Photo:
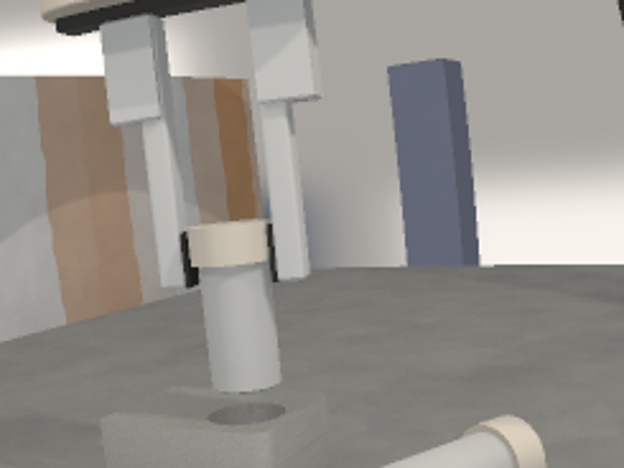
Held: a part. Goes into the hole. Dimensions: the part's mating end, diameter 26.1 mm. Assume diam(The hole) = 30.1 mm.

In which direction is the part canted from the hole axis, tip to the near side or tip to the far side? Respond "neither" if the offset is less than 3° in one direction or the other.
neither

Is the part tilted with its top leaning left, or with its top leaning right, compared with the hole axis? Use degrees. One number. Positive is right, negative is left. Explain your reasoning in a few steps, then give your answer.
Tip at [247, 385]
50 mm back along its center line: [232, 254]
If it were straight, that would be at [232, 254]
The difference has a component of 0.0 px right
At about 2.72 px/mm, that's 0.0 / 2.72 = 0.0 mm
Its top leans asin(0.0 / 50) = 0° that way
=> 0

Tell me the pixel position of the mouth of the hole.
[246, 413]

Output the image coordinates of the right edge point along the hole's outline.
[285, 409]

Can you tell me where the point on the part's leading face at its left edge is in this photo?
[216, 389]

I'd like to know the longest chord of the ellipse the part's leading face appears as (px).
62

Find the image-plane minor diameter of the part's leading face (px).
15

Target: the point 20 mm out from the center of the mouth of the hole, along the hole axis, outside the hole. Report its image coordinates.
[241, 362]

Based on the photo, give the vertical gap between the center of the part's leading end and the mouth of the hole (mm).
11.1

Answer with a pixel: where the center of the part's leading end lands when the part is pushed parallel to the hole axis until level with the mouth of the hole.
[250, 414]

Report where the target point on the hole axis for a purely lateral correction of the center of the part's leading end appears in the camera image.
[243, 385]
